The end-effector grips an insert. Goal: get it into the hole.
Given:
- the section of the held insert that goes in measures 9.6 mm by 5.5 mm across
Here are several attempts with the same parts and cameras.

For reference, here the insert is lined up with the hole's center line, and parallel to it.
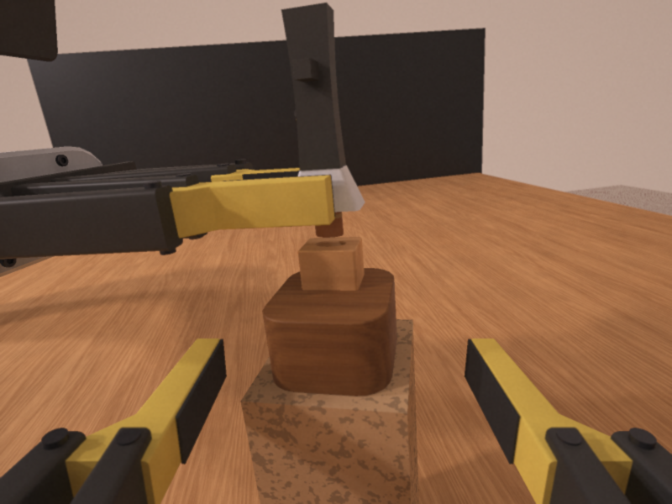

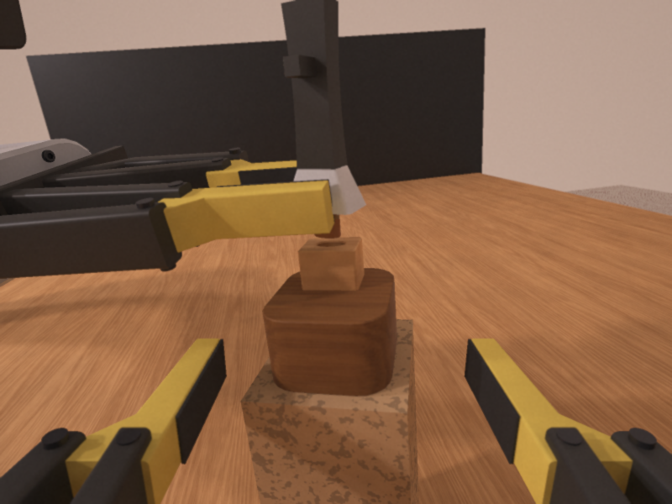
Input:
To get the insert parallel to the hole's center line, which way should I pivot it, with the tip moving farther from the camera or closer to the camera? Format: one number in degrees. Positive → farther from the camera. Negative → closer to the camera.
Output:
-1.6
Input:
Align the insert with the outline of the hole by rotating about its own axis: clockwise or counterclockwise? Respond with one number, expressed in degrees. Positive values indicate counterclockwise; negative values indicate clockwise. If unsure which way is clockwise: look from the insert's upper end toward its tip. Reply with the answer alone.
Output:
14.2
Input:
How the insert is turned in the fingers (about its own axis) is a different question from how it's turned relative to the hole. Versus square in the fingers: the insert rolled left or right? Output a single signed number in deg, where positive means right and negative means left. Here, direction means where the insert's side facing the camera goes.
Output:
-14.5

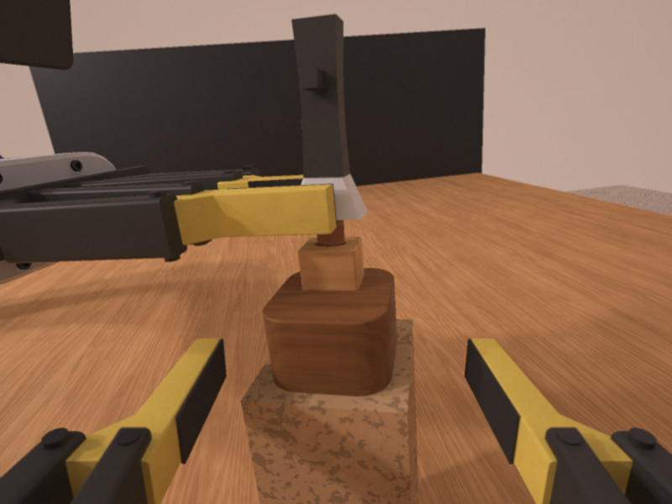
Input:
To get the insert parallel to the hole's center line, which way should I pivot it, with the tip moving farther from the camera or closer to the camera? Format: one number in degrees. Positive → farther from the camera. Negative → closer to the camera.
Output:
0.6
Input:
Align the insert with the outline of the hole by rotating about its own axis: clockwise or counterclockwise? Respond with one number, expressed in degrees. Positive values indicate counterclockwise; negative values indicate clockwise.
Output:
2.3
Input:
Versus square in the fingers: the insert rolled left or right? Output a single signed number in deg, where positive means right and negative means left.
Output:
0.0

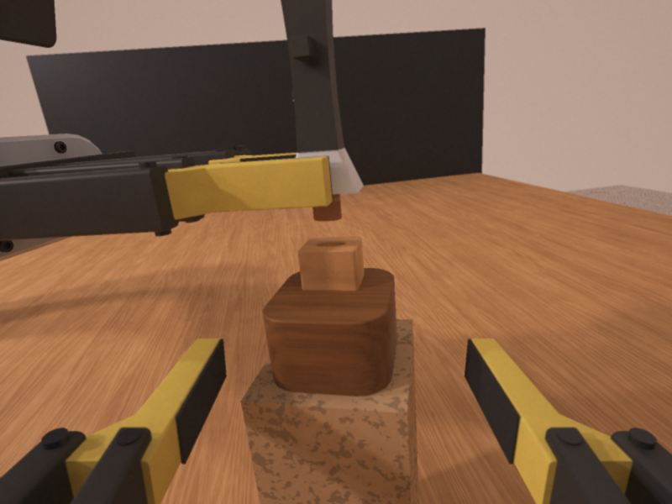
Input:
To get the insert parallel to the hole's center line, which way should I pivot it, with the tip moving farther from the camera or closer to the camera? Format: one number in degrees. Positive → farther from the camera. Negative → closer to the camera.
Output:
-0.2
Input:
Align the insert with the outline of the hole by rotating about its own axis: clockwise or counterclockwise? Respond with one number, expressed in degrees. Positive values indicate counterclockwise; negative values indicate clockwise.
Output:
0.0
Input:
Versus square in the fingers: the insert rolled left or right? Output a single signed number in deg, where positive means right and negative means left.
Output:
0.6

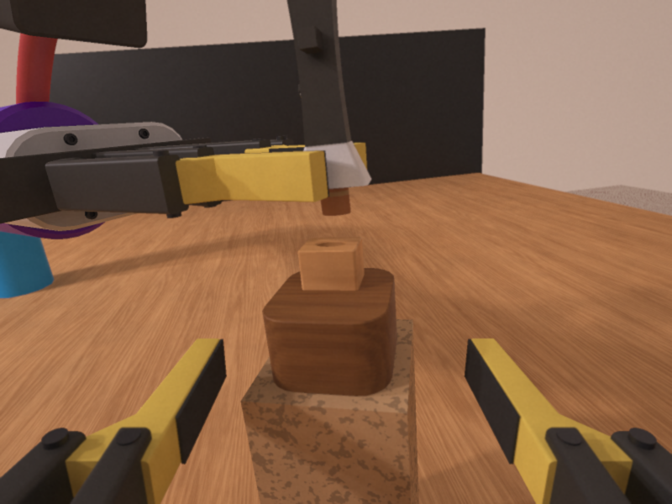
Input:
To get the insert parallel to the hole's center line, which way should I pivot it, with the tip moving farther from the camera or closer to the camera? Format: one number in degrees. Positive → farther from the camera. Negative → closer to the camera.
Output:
0.3
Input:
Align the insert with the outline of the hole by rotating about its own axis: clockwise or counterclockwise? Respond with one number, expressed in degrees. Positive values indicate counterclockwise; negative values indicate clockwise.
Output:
-2.0
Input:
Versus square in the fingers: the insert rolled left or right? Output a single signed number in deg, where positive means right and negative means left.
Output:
20.7

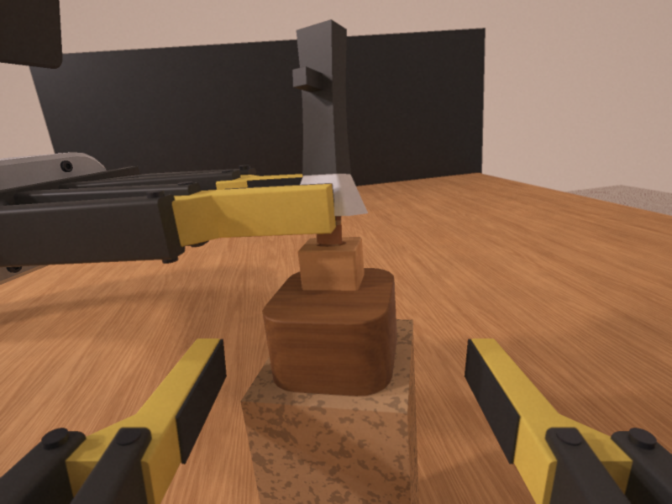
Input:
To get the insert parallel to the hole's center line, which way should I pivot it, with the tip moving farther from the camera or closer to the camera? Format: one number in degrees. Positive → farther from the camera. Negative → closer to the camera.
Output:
9.6
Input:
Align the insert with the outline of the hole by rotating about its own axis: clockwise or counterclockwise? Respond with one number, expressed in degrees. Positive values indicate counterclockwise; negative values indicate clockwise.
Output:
19.7
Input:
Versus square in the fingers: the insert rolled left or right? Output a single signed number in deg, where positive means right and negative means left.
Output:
-19.8
